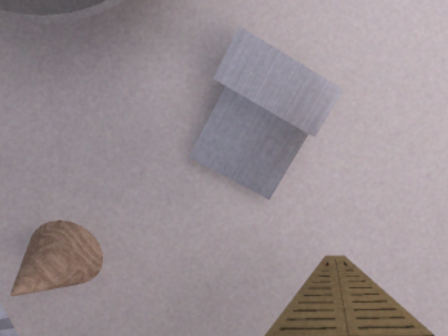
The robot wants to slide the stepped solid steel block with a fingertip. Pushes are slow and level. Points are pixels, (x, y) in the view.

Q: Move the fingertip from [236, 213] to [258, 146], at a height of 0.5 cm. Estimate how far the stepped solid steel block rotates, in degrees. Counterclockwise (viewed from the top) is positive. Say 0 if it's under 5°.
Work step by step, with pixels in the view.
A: In the view, it goes mostly up.
The center of mass is at [271, 103].
The push's line passes through the center of mass.
Pushing up, through the center of mass, slides it with almost no turn.
Answer: 0
